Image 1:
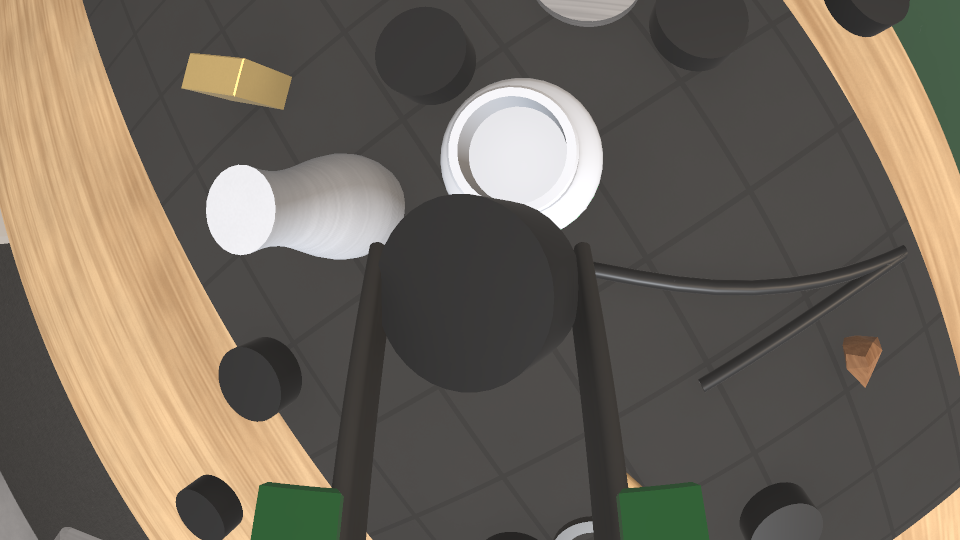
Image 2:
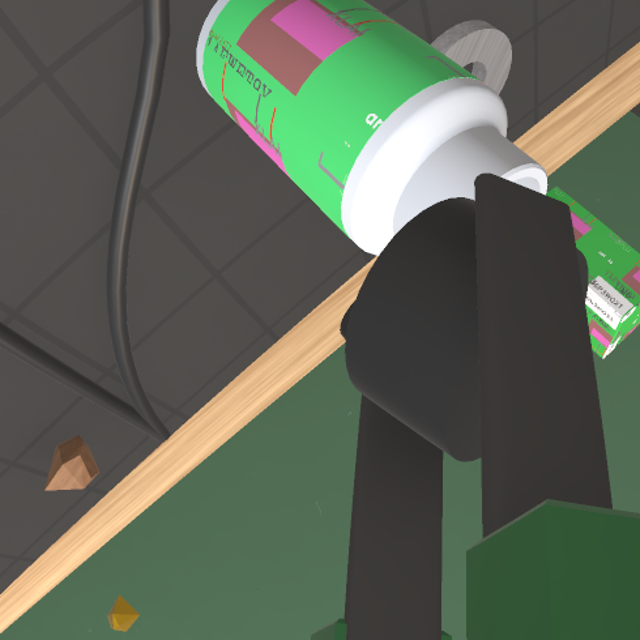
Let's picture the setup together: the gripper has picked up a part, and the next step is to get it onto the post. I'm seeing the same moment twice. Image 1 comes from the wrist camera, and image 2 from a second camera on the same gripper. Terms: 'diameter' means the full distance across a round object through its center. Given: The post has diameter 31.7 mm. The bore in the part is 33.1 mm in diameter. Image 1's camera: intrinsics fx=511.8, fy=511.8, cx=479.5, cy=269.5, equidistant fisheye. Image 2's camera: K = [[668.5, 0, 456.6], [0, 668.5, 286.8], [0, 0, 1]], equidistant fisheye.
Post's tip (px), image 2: (496, 228)
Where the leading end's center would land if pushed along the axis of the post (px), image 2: (389, 265)
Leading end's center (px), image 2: (425, 301)
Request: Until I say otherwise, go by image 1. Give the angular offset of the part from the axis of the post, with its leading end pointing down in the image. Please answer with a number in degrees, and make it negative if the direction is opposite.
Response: 3
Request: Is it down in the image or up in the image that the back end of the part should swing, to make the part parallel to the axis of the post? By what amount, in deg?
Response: Down, 3°
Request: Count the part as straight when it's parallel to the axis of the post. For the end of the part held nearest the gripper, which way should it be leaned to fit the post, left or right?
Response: right
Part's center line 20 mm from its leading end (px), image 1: (457, 294)
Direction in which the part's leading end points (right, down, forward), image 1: [0.42, -0.06, 0.90]
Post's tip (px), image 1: (511, 149)
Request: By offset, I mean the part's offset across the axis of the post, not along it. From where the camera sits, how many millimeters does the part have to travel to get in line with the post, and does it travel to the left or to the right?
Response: 1.4 mm, to the right
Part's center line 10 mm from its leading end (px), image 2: (472, 328)
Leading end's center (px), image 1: (499, 285)
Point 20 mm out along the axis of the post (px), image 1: (498, 139)
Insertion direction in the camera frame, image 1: [0.18, -0.13, 0.97]
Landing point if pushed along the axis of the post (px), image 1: (505, 279)
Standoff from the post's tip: 9.4 mm
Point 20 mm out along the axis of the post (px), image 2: (567, 291)
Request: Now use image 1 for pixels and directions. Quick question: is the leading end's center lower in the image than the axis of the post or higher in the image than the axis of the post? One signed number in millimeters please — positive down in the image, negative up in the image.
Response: 30.5
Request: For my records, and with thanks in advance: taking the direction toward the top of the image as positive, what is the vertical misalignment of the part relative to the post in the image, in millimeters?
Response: -30.5 mm
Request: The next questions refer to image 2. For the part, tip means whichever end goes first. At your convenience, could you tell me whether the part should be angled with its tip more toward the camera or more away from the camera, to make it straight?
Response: Toward
